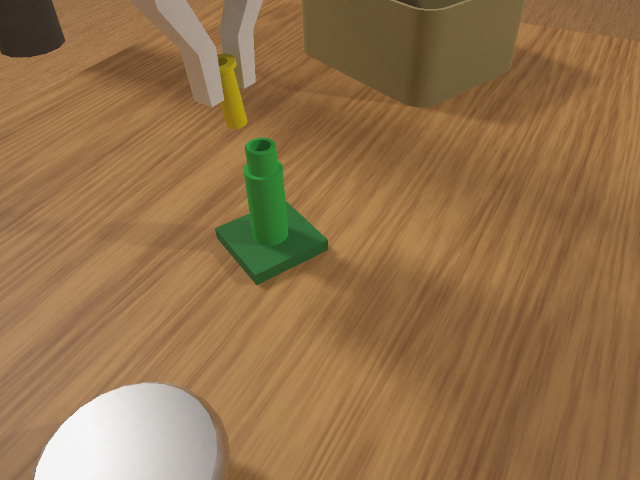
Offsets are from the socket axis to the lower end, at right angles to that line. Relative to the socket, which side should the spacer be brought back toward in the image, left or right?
Right
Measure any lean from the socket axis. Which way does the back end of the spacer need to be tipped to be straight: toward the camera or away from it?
The back end needs to be tipped away from the camera.
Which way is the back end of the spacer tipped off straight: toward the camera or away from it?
The back end is tipped toward the camera.
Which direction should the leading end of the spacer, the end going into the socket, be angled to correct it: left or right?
left
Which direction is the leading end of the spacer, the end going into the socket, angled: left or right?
right
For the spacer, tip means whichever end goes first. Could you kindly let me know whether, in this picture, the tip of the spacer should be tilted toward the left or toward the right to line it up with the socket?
The tip should be tilted toward the left.
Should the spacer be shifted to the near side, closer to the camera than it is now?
Yes
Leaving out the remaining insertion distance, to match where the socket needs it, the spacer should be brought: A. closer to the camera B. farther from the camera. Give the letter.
A
